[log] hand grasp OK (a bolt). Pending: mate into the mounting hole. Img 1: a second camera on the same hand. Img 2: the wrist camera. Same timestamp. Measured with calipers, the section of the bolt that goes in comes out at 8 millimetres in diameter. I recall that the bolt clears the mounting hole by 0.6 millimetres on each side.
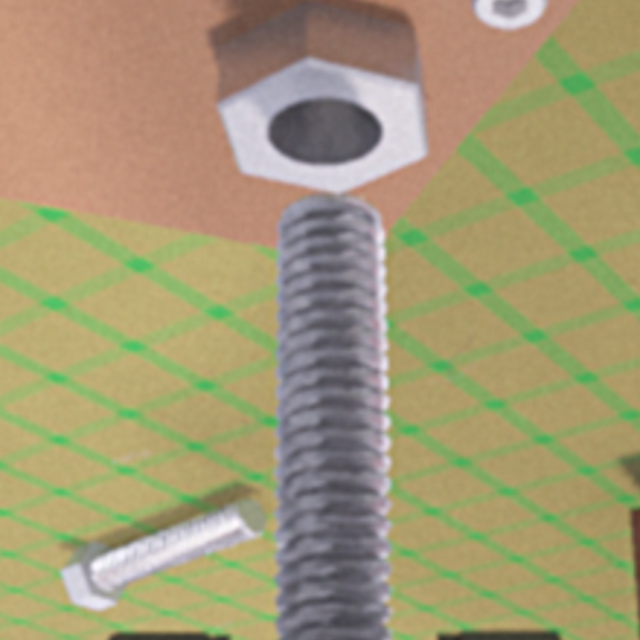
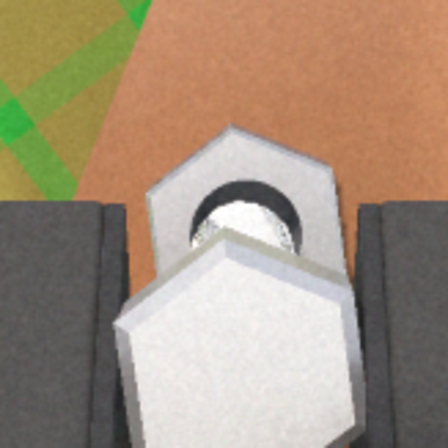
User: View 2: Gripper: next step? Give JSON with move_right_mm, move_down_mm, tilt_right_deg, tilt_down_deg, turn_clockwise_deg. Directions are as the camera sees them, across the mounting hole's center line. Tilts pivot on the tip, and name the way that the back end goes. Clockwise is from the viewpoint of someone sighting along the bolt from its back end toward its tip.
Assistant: {"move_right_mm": 0.3, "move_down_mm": -0.3, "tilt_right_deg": 0, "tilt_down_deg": 0, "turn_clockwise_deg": 0}
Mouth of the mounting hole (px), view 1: (325, 133)
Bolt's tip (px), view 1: (330, 218)
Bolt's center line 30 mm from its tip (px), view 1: (333, 596)
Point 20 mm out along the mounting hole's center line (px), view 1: (326, 355)
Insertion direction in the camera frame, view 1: [0.00, -0.95, 0.33]
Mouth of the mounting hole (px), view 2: (246, 235)
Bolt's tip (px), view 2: (242, 251)
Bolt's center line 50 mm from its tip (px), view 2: (242, 364)
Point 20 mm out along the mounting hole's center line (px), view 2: (246, 267)
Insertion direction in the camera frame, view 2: [0.00, -0.14, 0.99]
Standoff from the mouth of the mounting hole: 8.4 mm
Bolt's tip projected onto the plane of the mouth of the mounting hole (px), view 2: (242, 239)
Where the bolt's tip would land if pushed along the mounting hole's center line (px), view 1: (329, 131)
